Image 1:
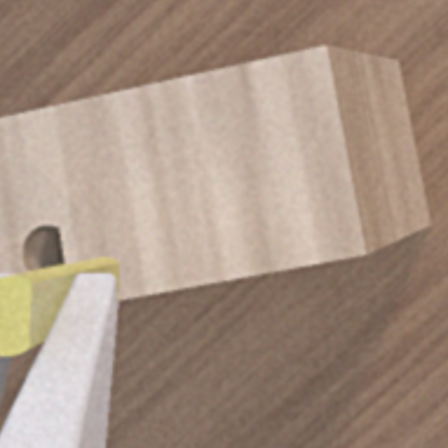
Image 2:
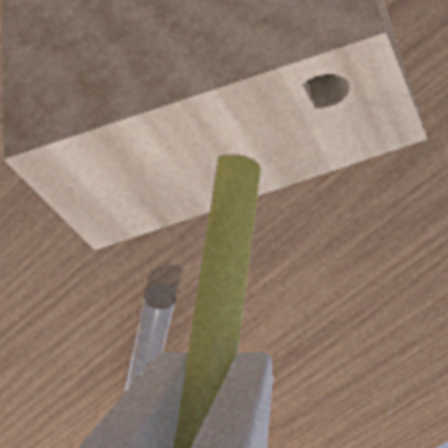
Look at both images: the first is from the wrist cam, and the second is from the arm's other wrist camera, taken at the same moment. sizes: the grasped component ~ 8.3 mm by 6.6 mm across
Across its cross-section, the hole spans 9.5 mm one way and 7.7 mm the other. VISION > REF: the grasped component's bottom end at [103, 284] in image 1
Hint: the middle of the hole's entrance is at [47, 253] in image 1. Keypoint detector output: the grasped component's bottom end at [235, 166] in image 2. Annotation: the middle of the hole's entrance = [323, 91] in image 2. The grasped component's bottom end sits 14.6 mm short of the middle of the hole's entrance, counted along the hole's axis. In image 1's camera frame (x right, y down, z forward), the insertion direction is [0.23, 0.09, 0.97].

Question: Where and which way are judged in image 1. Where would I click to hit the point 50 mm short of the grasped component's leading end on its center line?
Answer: [28, 309]
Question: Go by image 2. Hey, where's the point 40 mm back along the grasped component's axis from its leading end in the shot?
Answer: [202, 401]
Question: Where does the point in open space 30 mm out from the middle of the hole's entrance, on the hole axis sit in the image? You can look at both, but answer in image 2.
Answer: [357, 228]
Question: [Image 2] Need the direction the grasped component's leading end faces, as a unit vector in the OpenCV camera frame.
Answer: [-0.01, -0.83, 0.55]
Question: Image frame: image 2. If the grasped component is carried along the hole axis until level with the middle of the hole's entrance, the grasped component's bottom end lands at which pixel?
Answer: [224, 100]
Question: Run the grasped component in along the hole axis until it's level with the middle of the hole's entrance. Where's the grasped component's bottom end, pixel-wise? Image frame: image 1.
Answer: [142, 273]
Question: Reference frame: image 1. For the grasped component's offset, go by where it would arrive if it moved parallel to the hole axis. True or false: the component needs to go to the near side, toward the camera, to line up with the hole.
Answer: False
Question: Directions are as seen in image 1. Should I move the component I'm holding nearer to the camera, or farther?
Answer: I should move it farther.
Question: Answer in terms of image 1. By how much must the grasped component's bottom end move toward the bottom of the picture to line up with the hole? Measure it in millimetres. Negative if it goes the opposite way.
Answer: -7.0
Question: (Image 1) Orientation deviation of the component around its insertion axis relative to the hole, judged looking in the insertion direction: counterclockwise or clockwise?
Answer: clockwise
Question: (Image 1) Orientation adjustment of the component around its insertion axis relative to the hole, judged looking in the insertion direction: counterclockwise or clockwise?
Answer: counterclockwise
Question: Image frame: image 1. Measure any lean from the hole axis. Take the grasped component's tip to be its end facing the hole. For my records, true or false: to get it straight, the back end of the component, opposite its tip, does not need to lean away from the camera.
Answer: False
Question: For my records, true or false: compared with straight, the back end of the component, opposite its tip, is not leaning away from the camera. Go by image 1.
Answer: True
